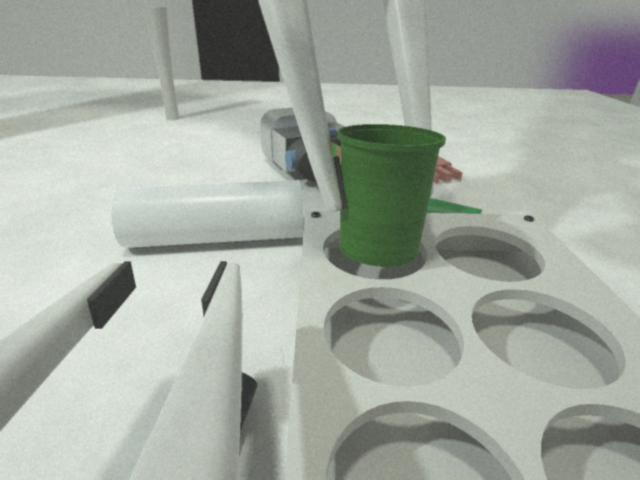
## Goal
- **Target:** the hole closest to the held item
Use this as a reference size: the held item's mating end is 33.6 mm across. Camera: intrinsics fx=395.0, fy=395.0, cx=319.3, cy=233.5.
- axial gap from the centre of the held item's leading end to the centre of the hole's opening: 2.6 mm
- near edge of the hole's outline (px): (371, 278)
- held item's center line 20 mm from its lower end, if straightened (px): (383, 205)
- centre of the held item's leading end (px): (378, 247)
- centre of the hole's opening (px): (374, 248)
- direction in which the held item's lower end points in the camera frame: [-0.03, 0.90, 0.43]
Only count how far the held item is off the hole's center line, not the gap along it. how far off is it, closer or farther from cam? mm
closer, 2.5 mm
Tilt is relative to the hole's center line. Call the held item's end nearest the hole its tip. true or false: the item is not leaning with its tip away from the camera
true
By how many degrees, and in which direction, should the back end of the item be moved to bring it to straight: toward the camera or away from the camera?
4°, toward the camera
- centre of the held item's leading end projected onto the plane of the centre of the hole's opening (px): (378, 252)
